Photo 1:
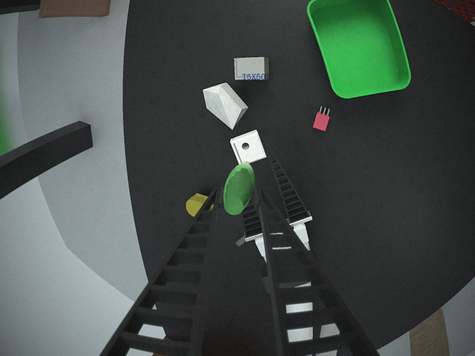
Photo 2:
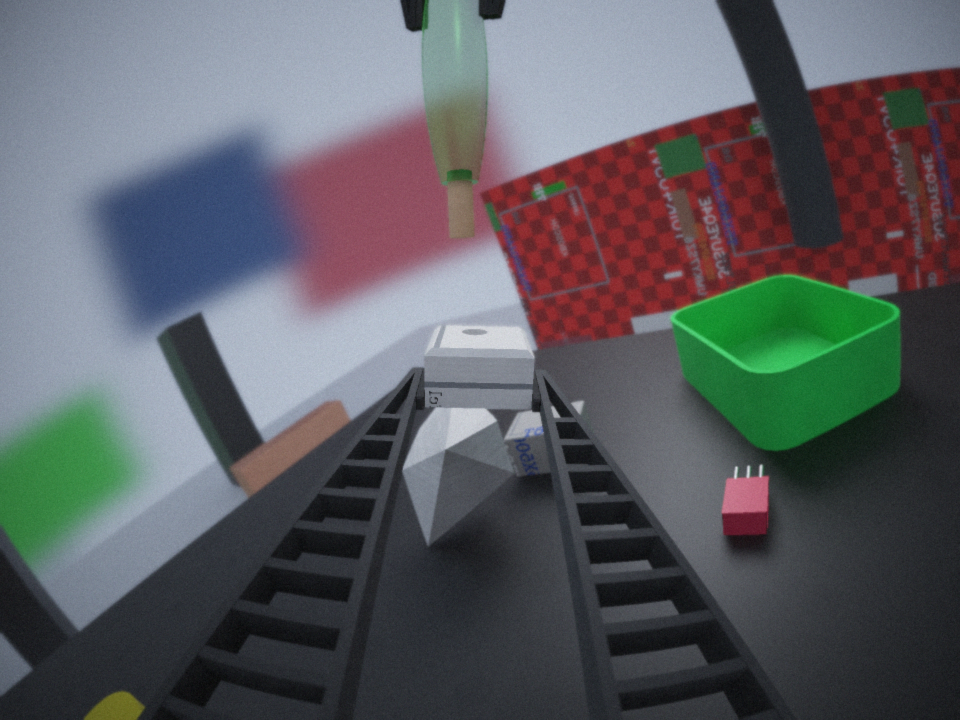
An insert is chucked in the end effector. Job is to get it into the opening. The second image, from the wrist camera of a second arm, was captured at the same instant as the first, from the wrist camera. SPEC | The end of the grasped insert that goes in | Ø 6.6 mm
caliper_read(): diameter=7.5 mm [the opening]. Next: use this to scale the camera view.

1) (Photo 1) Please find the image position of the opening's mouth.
(245, 146)

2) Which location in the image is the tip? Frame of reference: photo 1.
(246, 164)

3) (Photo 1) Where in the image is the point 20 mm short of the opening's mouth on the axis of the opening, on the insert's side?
(246, 151)

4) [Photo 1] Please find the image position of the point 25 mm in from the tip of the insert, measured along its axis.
(244, 172)

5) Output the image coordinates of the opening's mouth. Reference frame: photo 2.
(474, 331)

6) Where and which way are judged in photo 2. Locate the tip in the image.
(462, 237)

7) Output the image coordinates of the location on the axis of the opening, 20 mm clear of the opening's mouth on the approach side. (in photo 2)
(476, 264)

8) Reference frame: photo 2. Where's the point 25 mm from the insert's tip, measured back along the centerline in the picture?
(458, 146)

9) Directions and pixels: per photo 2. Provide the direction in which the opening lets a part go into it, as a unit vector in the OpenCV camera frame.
[-0.02, 0.95, 0.31]

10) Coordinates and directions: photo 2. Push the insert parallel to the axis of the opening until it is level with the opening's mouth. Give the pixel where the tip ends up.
(460, 340)

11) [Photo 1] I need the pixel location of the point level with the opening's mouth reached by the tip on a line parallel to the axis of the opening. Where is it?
(245, 155)

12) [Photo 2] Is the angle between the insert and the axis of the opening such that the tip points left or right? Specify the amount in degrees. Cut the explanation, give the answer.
4° right

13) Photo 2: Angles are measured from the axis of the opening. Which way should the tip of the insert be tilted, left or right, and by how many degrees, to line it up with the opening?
Left, 4 degrees

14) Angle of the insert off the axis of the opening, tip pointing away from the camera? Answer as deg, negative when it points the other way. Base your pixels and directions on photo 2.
-7

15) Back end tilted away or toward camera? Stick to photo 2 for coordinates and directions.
away

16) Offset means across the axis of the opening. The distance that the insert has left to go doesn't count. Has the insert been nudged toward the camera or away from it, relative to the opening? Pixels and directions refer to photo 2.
Toward it

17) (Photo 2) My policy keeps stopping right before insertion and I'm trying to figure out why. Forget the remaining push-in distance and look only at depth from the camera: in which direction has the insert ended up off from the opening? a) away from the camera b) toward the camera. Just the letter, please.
b

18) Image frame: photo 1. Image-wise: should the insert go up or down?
Up
